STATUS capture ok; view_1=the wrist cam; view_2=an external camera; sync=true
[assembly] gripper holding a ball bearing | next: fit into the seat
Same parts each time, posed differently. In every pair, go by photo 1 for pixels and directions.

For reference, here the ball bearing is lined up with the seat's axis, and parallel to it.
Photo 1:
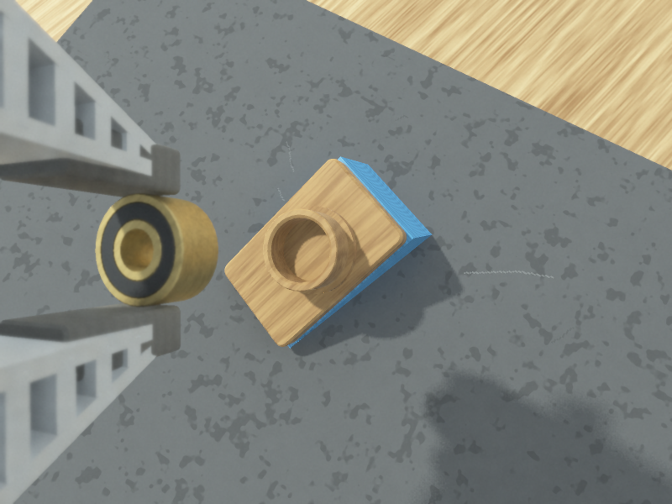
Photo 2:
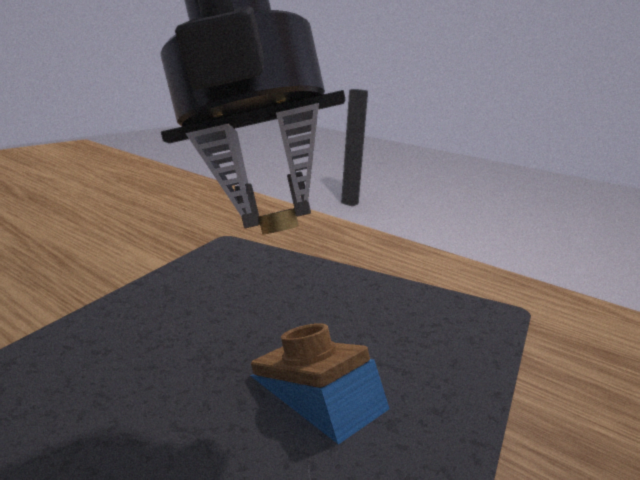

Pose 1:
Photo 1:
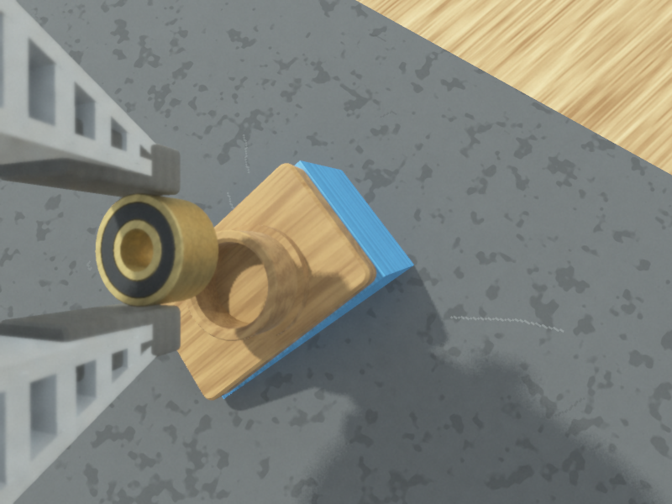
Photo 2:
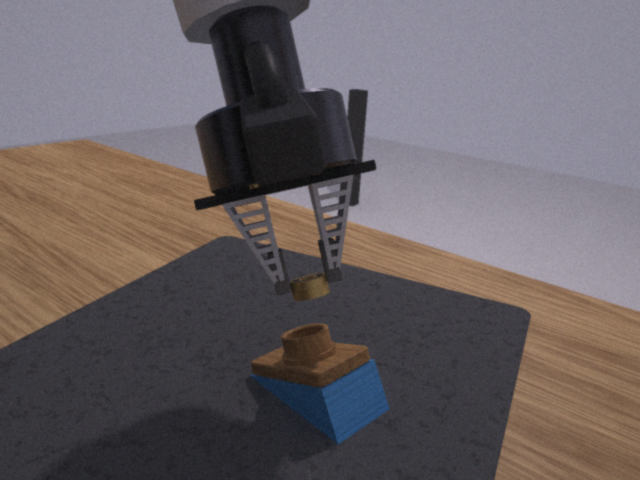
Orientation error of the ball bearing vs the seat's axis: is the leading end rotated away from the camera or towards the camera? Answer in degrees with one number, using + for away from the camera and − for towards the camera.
0
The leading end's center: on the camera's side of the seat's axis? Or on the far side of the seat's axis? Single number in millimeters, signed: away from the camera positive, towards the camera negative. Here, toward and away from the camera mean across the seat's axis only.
-1.2
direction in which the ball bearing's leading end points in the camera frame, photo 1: [0.36, -0.01, 0.93]
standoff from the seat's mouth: 19.5 mm

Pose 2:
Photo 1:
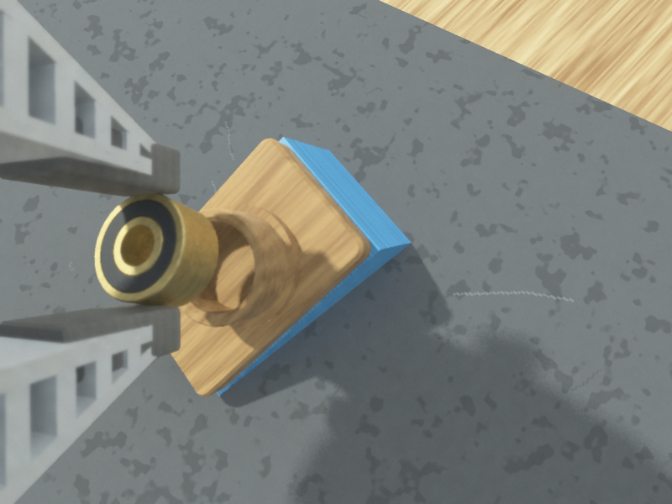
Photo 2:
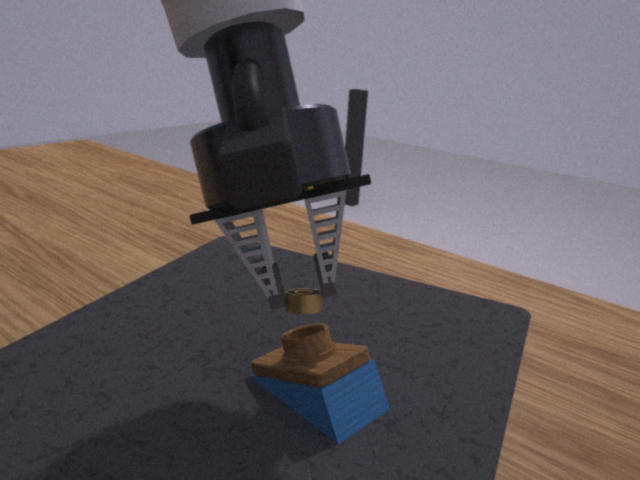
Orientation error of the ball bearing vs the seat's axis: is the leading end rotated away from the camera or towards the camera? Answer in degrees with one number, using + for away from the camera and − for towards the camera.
1
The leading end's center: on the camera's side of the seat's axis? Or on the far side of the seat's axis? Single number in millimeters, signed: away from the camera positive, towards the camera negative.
0.0
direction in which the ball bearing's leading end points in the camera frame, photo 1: [0.35, 0.22, 0.91]
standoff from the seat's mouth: 12.4 mm

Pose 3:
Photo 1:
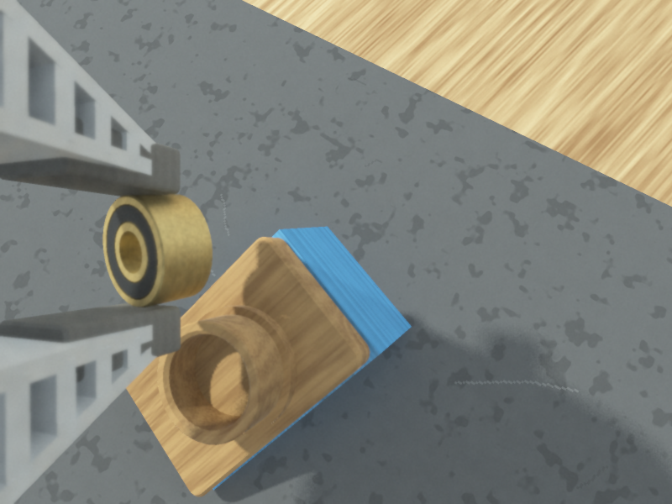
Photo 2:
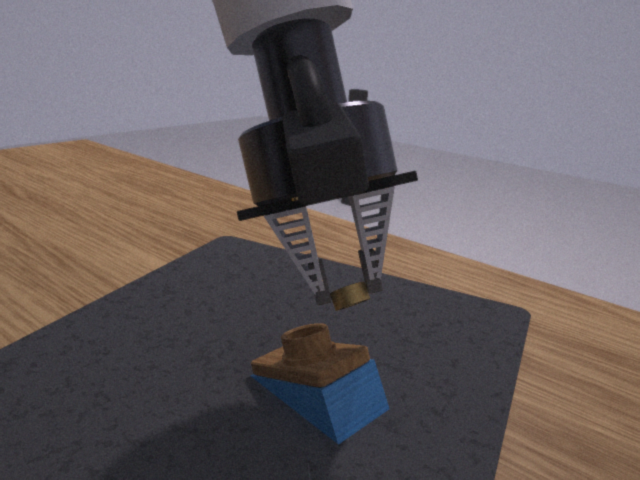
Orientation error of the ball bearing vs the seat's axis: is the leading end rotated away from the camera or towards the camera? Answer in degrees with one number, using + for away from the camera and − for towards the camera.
-17
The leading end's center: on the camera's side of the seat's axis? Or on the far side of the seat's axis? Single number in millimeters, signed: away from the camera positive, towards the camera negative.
-7.7
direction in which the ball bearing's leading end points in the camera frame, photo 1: [0.60, -0.12, 0.79]
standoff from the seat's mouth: 9.0 mm

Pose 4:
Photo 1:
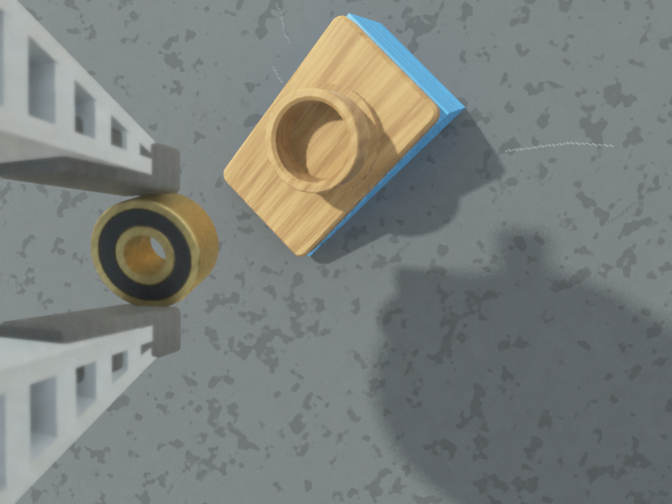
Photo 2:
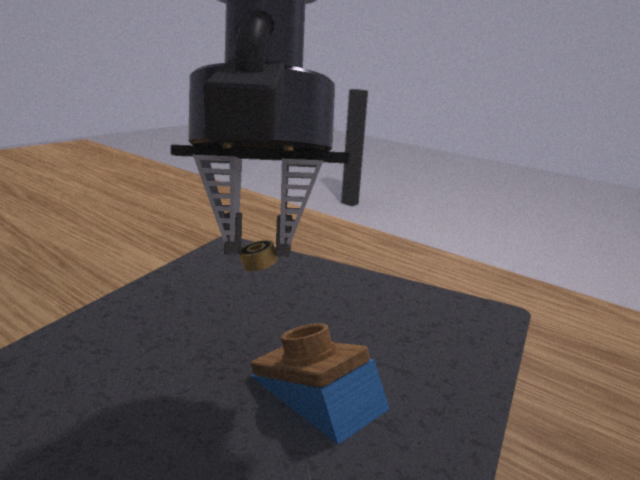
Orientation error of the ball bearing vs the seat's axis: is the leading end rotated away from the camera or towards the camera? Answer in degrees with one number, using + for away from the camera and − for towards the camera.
16
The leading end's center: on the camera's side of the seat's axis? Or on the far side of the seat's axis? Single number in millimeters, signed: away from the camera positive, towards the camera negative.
18.3
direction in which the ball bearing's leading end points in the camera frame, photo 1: [0.09, -0.28, 0.96]
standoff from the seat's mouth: 42.8 mm

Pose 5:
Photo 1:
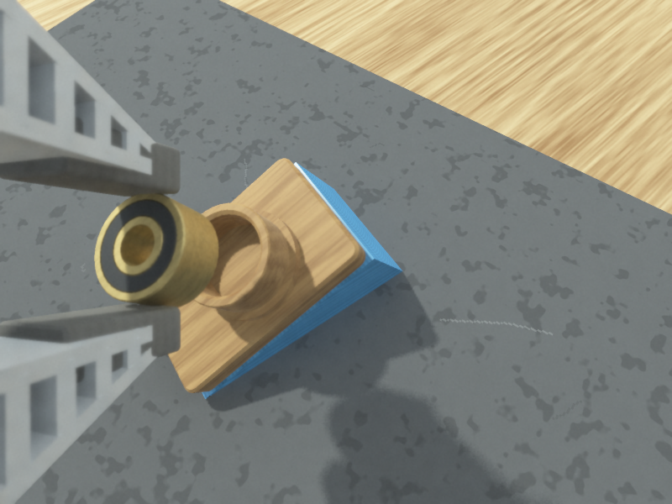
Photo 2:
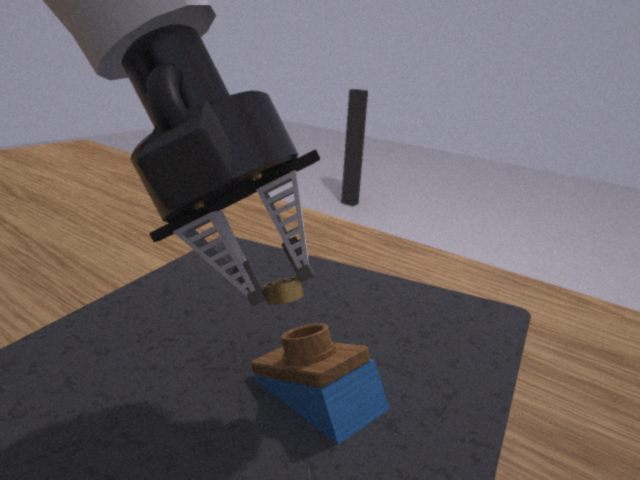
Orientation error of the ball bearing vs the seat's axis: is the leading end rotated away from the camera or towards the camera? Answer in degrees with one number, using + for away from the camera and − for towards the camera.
0
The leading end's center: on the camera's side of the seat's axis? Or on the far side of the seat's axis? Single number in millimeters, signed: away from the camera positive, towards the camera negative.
-5.4
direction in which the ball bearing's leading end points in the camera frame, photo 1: [0.35, 0.23, 0.91]
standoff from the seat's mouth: 21.3 mm
